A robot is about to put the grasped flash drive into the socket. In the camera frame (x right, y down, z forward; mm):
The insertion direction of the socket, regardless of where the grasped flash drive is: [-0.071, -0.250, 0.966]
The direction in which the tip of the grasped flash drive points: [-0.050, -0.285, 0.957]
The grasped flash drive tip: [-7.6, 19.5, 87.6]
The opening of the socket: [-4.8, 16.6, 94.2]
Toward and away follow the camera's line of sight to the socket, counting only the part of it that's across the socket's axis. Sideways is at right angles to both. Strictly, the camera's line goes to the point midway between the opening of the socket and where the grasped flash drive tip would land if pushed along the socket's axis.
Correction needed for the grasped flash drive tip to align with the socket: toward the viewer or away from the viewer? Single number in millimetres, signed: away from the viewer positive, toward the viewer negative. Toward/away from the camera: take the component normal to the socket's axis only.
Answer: -1.2
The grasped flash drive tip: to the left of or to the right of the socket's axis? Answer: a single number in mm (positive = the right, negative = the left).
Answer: -3.3
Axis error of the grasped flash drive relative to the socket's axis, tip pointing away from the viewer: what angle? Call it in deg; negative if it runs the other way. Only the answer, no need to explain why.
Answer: -2
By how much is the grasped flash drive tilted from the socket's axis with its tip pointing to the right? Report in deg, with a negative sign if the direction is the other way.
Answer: 1
